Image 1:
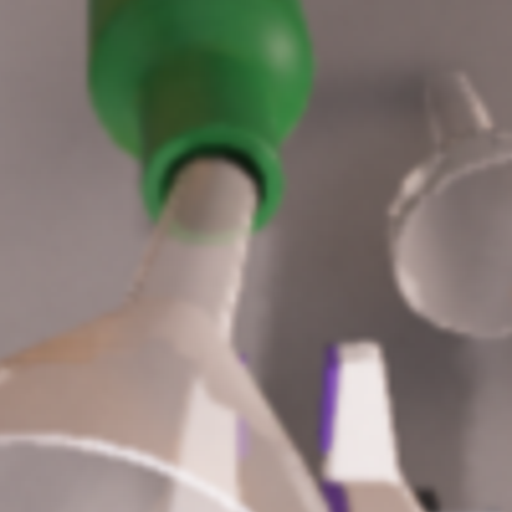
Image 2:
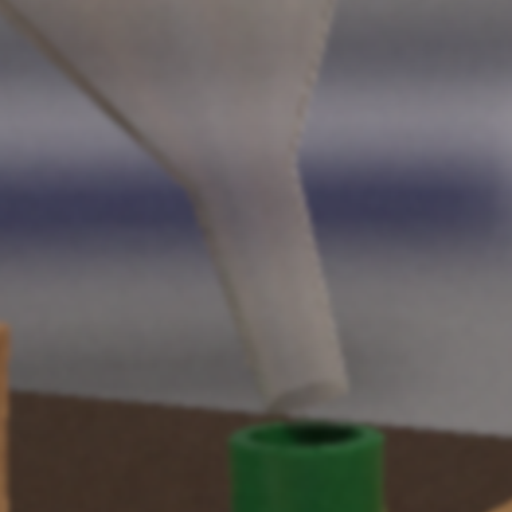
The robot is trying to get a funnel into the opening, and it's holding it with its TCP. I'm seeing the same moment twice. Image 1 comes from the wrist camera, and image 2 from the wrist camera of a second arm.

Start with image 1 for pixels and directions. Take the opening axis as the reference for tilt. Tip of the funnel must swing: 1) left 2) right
1
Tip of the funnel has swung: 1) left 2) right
2
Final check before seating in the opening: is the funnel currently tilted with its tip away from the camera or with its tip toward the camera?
It is tilted with its tip 3° toward the camera.
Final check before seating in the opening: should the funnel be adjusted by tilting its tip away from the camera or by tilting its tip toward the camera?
It should be adjusted by tilting its tip 3° away from the camera.
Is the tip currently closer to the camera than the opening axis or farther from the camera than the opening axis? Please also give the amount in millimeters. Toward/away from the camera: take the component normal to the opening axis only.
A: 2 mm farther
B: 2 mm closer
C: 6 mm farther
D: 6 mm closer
B
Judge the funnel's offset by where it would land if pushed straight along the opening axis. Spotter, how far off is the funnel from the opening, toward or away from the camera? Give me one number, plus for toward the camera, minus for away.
+2 mm
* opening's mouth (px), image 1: (212, 189)
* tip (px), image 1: (214, 193)
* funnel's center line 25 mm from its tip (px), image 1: (174, 322)
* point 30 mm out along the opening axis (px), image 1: (228, 331)
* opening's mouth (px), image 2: (305, 435)
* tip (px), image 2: (307, 399)
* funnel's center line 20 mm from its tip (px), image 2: (260, 241)
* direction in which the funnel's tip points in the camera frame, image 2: [0.26, 0.93, 0.27]
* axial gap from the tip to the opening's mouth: 4 mm
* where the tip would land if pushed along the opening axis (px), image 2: (307, 431)
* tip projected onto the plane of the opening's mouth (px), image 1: (212, 176)
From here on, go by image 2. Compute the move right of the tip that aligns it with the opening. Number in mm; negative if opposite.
0
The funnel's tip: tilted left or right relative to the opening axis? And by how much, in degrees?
15 degrees right
